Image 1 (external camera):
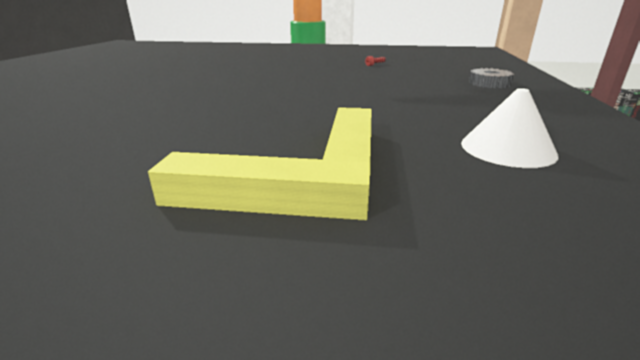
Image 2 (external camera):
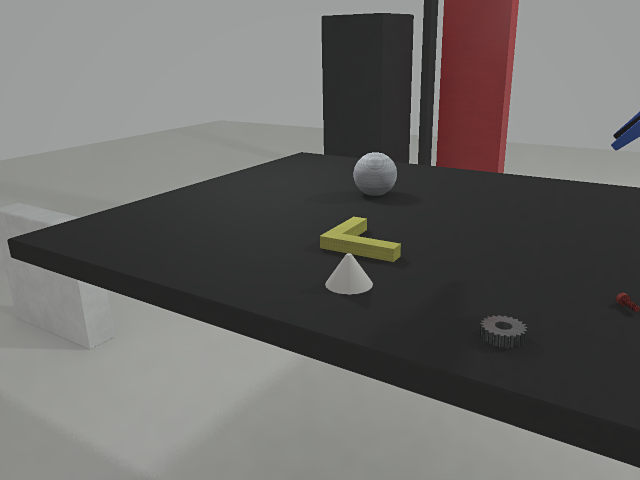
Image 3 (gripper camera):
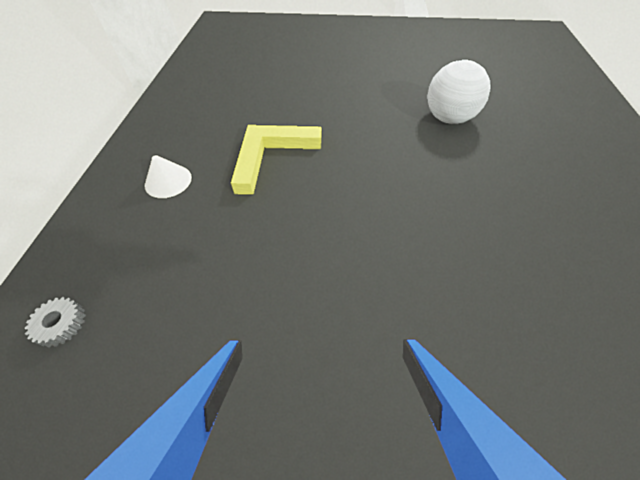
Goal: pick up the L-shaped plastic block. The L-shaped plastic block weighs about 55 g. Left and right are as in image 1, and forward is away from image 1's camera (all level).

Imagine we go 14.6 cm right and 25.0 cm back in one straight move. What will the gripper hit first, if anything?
Nothing
